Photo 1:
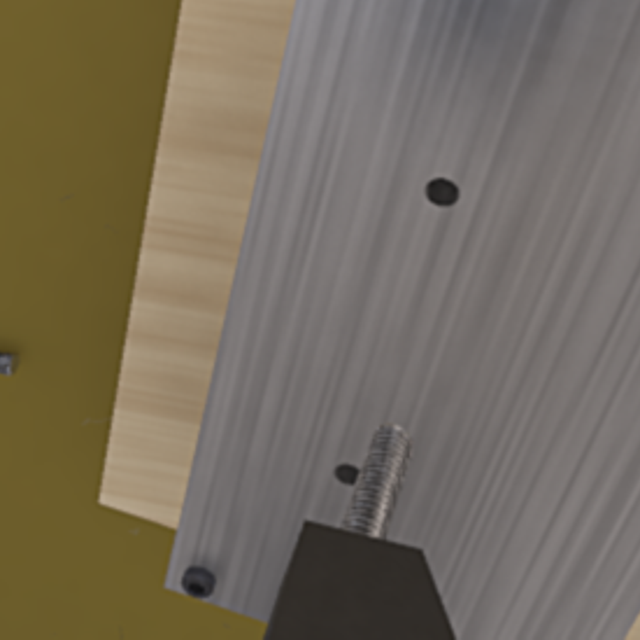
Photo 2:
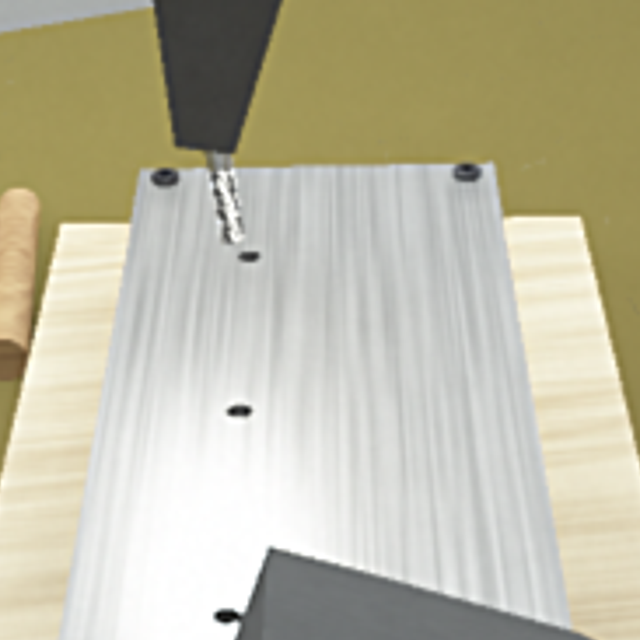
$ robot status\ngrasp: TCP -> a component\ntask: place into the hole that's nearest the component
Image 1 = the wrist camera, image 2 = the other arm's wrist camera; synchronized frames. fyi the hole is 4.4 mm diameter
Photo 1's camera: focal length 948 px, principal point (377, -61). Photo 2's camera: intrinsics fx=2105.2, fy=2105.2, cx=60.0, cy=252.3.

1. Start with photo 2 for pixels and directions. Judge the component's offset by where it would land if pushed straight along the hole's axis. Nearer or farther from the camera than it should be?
nearer
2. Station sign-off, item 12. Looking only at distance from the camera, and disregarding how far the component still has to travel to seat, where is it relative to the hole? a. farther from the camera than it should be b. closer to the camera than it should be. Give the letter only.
b
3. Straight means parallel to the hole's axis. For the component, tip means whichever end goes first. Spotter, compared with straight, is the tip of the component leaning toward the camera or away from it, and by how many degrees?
Toward the camera, 4°
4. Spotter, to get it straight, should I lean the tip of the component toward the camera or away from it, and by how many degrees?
Away from the camera, 4°
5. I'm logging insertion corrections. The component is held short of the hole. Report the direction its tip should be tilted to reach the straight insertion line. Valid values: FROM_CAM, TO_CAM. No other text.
FROM_CAM
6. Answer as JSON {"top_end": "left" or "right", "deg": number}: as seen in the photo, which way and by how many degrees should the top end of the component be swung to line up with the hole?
{"top_end": "right", "deg": 7}
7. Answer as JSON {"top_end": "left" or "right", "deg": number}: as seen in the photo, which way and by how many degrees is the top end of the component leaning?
{"top_end": "left", "deg": 7}
